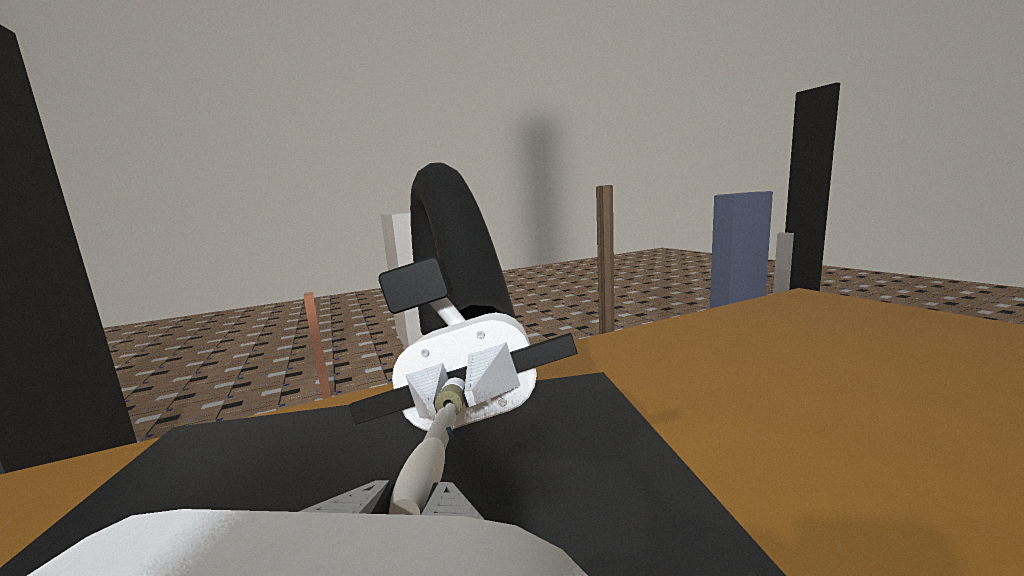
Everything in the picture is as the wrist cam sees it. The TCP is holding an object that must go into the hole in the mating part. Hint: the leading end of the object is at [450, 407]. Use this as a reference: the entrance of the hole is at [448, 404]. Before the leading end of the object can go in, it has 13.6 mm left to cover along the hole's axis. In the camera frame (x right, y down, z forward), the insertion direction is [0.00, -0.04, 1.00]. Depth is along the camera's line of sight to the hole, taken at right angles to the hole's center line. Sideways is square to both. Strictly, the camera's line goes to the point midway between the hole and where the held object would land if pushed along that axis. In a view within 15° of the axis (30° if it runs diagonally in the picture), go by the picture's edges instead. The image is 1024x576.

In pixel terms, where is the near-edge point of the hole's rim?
[450, 399]
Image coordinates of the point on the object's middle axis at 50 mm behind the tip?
[424, 468]
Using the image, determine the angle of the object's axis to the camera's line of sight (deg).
22 degrees
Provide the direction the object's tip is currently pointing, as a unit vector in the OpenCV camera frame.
[0.01, -0.07, 1.00]
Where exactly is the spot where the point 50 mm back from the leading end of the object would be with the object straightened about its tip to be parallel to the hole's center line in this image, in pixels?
[424, 463]
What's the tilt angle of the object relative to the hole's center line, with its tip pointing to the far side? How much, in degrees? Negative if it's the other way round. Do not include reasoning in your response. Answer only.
-1
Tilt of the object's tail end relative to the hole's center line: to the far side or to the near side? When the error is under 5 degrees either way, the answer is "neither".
neither
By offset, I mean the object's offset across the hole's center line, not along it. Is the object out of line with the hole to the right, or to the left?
right
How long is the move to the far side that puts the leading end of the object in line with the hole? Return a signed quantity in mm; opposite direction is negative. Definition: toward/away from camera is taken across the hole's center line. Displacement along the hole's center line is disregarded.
4
